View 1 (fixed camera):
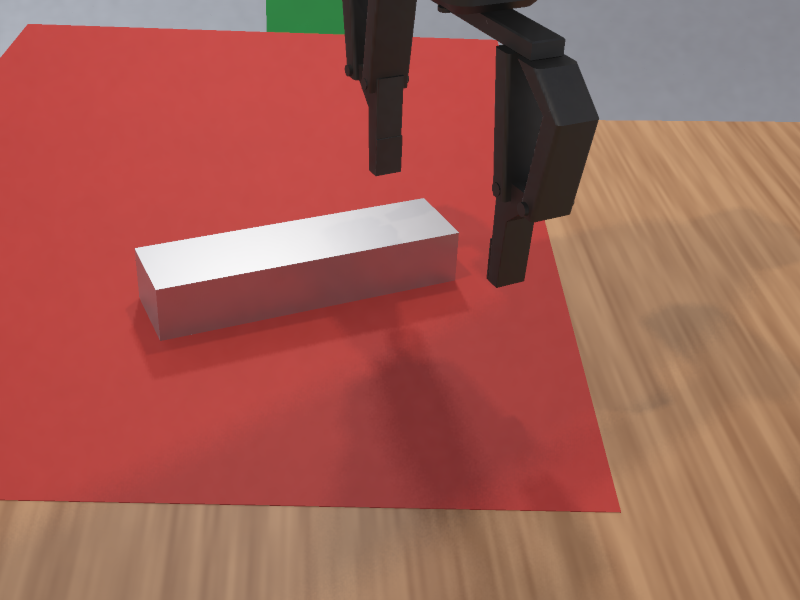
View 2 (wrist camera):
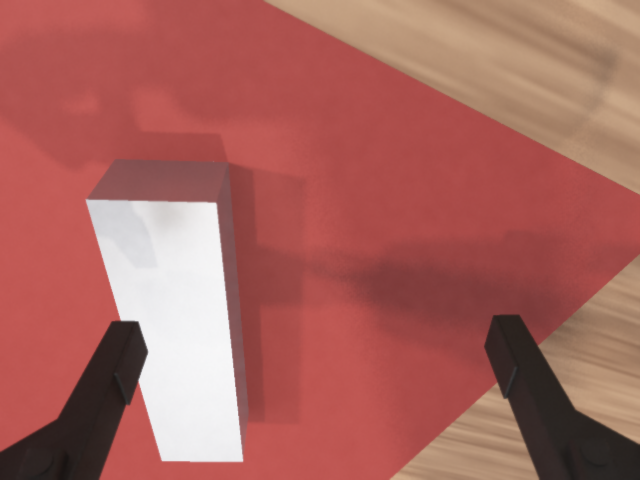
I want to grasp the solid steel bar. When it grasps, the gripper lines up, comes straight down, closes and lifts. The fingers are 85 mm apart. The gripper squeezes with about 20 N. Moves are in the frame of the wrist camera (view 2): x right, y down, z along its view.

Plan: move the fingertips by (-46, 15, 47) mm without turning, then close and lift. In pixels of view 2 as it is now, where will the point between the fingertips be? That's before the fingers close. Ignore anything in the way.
(185, 349)

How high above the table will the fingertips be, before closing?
16 mm

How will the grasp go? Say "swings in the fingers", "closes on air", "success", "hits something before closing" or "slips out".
success

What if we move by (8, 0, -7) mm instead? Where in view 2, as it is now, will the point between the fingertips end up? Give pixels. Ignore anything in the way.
(349, 339)

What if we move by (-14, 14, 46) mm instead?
(276, 347)

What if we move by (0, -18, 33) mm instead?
(317, 257)
